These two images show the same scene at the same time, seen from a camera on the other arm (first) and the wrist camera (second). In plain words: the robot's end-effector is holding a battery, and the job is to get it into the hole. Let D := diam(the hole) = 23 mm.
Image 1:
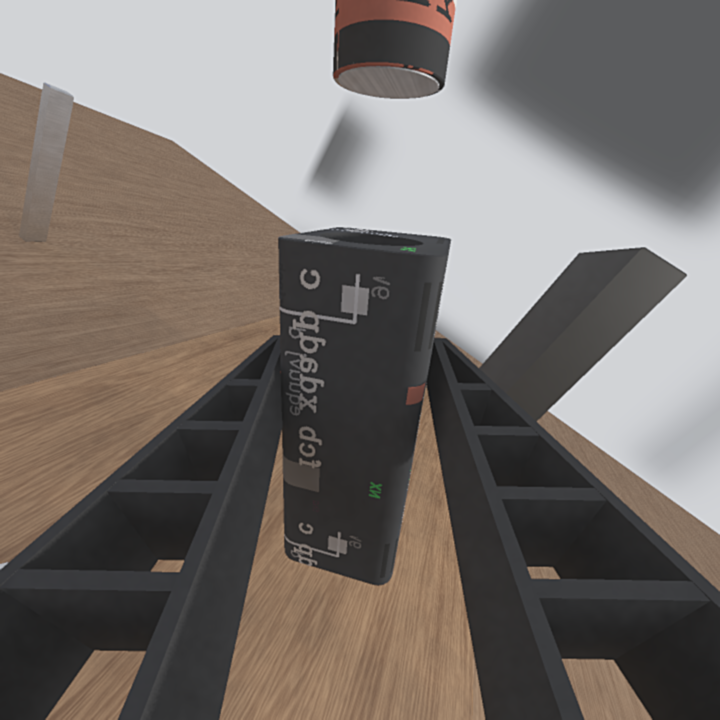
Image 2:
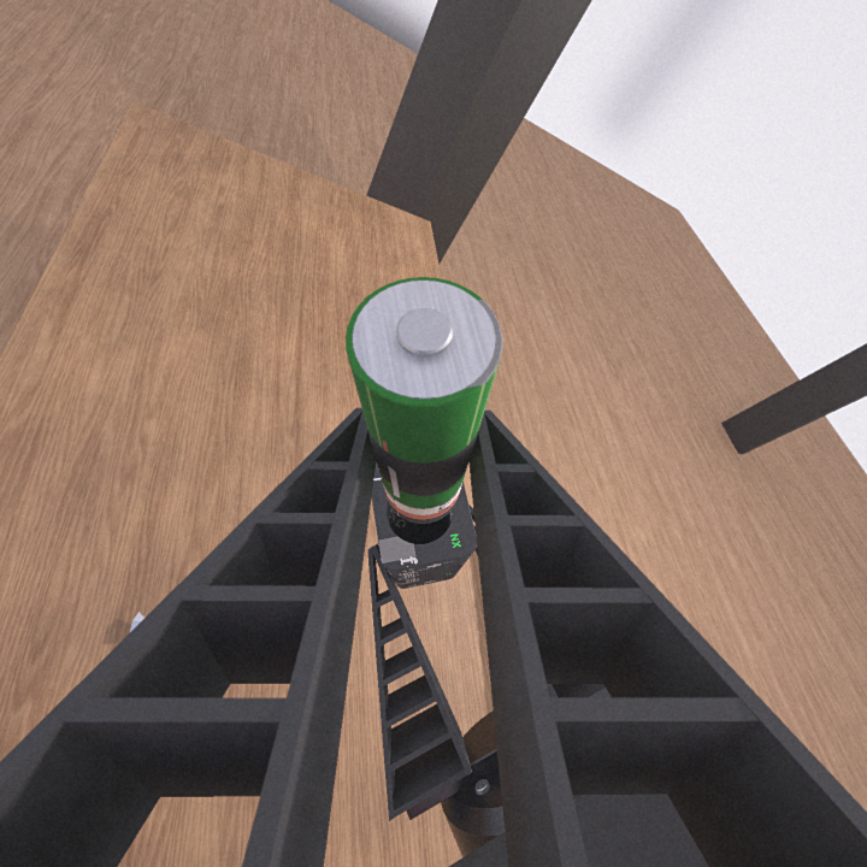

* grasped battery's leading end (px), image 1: x=388, y=85
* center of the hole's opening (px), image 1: x=371, y=238
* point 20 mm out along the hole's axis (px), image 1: x=380, y=132
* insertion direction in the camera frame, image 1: [-0.08, 0.91, 0.41]
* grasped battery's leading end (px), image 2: x=422, y=487
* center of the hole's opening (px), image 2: x=419, y=510
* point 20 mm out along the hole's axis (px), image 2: x=419, y=494
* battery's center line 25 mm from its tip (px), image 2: x=422, y=455
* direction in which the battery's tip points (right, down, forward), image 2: [-0.03, 0.40, 0.91]
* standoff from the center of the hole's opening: 0.0276 m
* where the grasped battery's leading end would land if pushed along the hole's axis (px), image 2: x=422, y=510
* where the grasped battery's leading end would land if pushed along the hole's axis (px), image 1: x=374, y=239

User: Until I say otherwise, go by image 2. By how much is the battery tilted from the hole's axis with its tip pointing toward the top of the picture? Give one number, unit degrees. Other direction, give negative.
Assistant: 0
